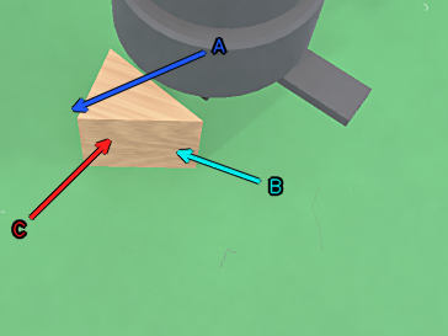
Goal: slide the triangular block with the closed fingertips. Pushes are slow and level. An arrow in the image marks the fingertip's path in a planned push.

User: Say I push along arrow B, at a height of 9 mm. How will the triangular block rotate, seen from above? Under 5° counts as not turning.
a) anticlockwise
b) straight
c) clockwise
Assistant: b
